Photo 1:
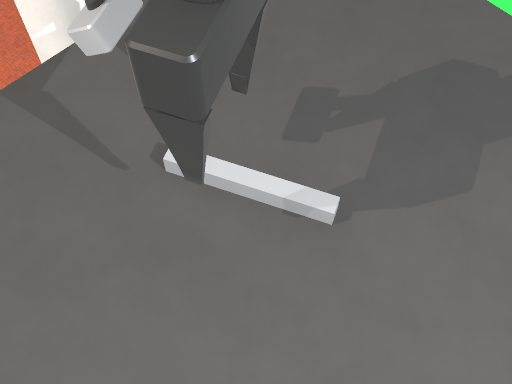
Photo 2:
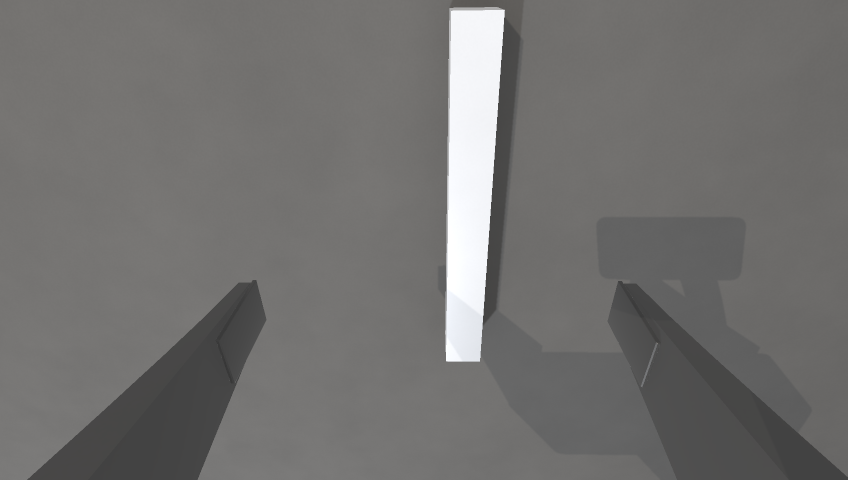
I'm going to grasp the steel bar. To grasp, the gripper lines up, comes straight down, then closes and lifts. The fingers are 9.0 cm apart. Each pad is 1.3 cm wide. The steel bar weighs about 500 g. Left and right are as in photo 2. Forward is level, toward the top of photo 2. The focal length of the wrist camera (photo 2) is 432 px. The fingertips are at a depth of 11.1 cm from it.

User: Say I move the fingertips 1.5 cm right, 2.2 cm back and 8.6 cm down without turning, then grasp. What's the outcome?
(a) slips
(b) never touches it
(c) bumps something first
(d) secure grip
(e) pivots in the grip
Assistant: d

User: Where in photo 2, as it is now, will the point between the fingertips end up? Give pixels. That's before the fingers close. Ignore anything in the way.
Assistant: [466, 220]

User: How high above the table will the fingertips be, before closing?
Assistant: 1.3 cm
